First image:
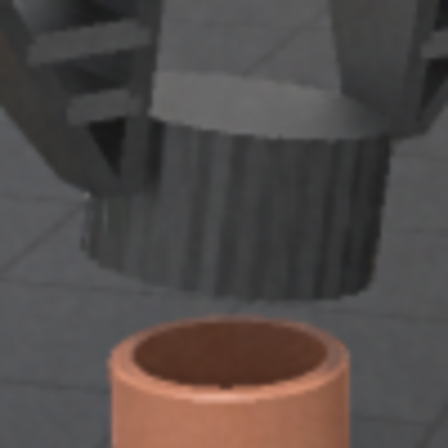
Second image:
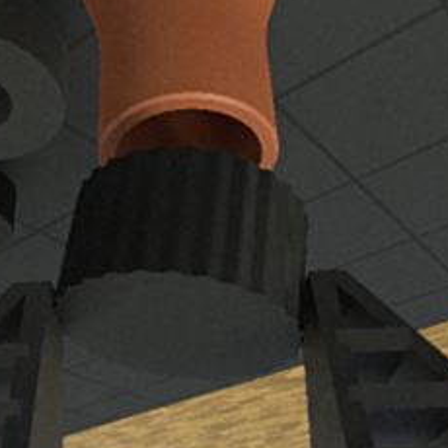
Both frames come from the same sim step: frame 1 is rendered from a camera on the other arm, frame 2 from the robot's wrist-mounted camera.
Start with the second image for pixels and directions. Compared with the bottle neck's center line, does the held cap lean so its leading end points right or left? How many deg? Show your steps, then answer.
Leading end at (192, 221)
10 mm back along its center line: (182, 294)
If it were straight, that would be at (195, 295)
The difference has a component of 13.5 px left
At about 8.87 px/mm, that's 13.5 / 8.87 = 1.5 mm
Its tail end leans asin(1.5 / 10) = 9° that way, so its leading end points right
Answer: Right, 9°
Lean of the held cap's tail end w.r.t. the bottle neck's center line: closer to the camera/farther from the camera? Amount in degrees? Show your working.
If it were straight, the held cap would be seen about 57° from end-on
It's seen about 57° from end-on
Its tail end leans 57 - 57 = 0°
Answer: 0°
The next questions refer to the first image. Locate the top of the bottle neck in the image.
(229, 353)
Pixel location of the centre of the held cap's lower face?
(227, 261)
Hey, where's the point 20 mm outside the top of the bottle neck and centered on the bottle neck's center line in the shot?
(225, 148)
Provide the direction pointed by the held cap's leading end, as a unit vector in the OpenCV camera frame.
[-0.12, 0.94, 0.33]
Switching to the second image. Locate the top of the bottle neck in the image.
(188, 159)
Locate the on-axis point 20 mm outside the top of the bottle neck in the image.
(195, 302)
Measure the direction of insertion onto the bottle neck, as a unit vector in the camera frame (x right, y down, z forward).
[-0.04, -0.89, 0.46]
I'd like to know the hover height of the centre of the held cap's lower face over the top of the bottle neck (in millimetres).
9.2 mm
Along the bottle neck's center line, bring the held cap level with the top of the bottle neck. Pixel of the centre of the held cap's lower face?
(189, 159)
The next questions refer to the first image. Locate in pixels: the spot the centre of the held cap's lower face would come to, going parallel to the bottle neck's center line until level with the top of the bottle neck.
(229, 353)
